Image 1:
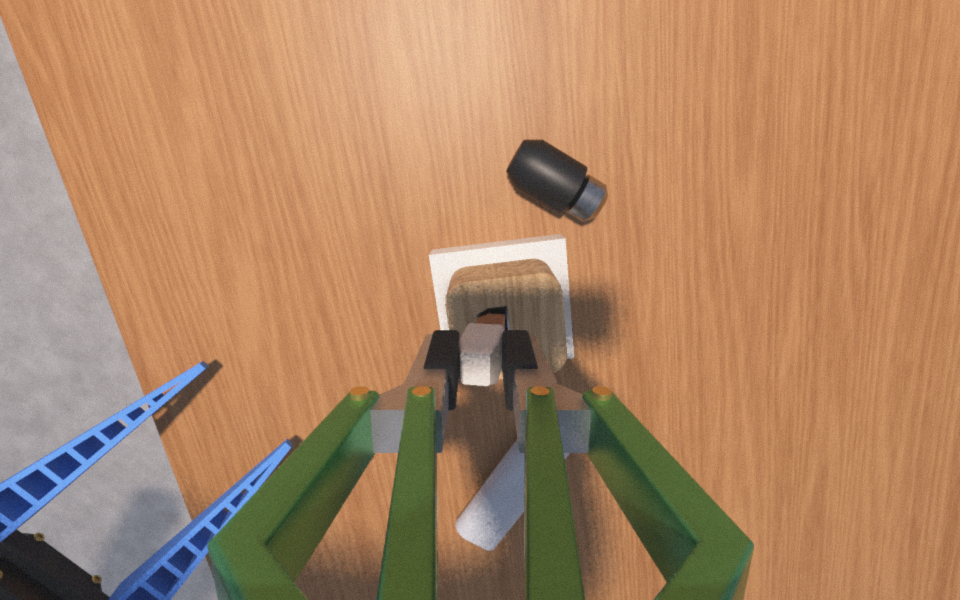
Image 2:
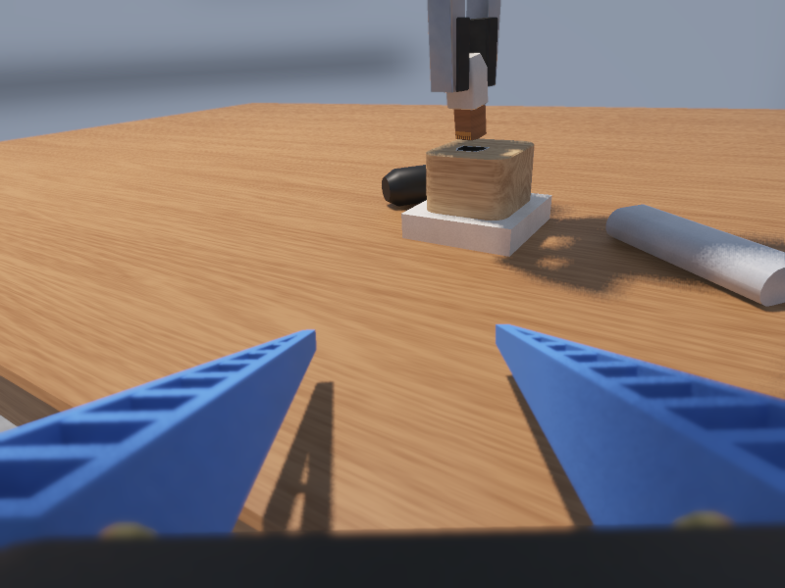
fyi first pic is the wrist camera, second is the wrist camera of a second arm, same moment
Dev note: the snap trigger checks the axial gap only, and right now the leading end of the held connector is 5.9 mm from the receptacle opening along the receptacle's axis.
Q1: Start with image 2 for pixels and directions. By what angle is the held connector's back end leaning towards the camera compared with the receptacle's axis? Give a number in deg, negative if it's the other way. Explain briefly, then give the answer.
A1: If it were straight, the held connector would be seen about 81° from end-on
It's seen about 72° from end-on
Its back end leans 81 - 72 = 9° towards the camera, so its tip points away from the camera
Answer: 9

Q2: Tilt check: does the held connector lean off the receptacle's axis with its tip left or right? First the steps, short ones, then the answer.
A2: Tip at (469, 136)
20 mm back along its center line: (467, 93)
If it were straight, that would be at (470, 92)
The difference has a component of 3.2 px left
At about 2.17 px/mm, that's 3.2 / 2.17 = 1.5 mm
Its back end leans asin(1.5 / 20) = 4° that way, so its tip points right
Answer: Right

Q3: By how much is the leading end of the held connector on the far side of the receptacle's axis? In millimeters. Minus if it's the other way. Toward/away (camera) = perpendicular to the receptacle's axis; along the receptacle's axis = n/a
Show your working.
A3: Image 2: tip at (469, 136), receptacle at (471, 148)
Image 1: tip at (491, 329), receptacle at (493, 325)
Let g be the gap along the axis, d the offset away from image 2's camera, and s the offset to the right in image 2
s ≈ -0.9 mm
In image 2 it looks 5.7 mm out along the axis: 0.98 g + 0.18 d = 5.7
In image 1 it looks -0.9 mm across the axis (right is positive): 0.89 d + 0.45 s = -0.9
Solving: g = 5.9 mm, d = -0.6 mm
Answer: -0.6

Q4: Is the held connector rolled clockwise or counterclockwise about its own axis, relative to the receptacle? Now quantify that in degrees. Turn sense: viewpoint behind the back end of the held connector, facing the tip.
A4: 7 degrees clockwise

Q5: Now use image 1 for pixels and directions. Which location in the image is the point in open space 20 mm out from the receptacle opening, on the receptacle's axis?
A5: (494, 343)

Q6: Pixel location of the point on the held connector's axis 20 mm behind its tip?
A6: (483, 349)

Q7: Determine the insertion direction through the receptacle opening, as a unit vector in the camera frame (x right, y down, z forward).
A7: [0.00, -0.28, 0.96]

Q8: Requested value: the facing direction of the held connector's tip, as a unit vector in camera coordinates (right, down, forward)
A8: [0.16, -0.29, 0.94]

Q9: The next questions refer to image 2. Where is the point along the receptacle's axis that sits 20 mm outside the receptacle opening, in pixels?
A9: (472, 105)

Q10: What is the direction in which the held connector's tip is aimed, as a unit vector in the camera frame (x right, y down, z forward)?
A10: [0.14, 0.82, 0.56]

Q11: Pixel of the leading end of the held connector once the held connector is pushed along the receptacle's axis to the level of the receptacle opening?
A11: (469, 149)

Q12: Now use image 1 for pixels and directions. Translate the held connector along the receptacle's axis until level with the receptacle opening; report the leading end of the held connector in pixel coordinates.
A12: (491, 323)
